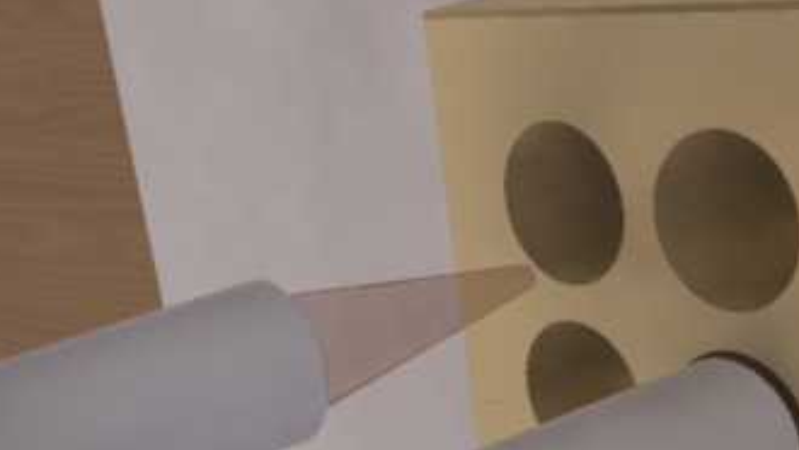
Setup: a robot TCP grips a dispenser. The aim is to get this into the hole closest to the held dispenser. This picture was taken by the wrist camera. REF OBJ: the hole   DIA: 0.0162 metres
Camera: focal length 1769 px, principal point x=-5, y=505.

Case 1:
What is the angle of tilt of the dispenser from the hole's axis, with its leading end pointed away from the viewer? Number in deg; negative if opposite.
0

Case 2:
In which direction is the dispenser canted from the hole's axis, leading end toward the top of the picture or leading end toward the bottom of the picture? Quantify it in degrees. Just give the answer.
Down, 1°

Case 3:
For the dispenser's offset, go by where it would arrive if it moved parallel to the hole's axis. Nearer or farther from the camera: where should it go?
nearer

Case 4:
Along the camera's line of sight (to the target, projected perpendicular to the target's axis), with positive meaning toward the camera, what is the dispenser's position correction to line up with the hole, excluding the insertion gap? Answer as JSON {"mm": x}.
{"mm": 0.9}

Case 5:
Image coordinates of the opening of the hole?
x=561, y=204

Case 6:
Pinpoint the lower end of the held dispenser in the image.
x=527, y=276

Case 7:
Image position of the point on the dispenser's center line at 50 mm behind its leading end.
x=66, y=434

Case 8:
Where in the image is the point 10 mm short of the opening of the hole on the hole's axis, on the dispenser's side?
x=479, y=233

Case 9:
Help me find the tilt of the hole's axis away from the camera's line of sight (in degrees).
50°

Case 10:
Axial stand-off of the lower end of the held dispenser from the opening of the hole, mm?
5.7 mm

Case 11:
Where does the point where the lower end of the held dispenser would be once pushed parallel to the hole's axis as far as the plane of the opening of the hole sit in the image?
x=574, y=259
